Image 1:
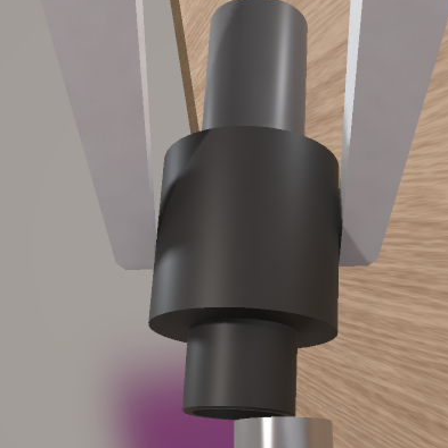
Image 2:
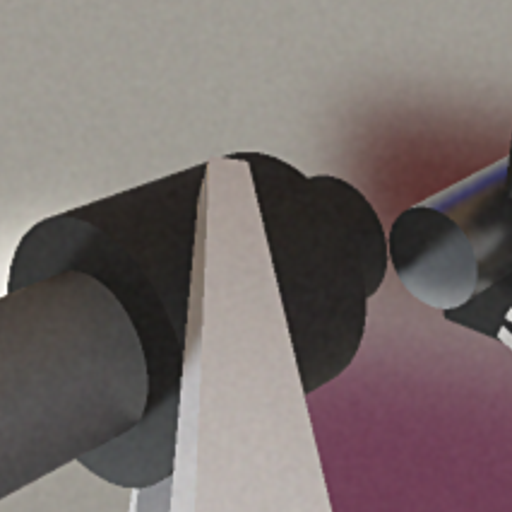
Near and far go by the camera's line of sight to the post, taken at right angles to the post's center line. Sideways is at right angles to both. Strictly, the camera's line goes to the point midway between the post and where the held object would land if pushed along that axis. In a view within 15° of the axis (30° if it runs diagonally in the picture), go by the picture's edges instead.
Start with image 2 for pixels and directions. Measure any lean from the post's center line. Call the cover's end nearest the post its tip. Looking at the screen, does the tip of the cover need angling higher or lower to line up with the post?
Higher

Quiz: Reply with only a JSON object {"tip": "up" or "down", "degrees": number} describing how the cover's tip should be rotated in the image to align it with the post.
{"tip": "up", "degrees": 2}

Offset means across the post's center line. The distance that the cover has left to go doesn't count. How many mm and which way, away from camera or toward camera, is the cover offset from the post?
11.6 mm away from the camera.

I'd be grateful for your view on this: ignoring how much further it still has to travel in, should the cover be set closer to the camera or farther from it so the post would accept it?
closer

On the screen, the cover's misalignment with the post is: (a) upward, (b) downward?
(a) upward

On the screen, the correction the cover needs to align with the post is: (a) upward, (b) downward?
(b) downward

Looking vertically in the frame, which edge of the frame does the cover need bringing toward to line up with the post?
The bottom edge

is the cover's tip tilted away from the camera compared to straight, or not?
yes
